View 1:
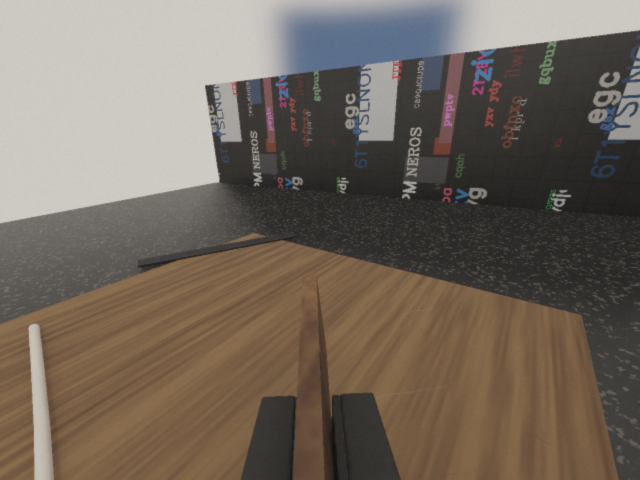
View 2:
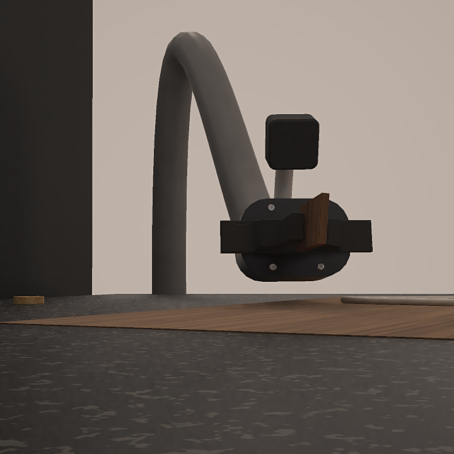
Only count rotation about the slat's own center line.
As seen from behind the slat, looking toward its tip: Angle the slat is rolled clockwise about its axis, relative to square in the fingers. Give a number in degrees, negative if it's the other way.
-6

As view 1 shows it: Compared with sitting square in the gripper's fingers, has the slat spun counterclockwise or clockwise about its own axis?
counterclockwise
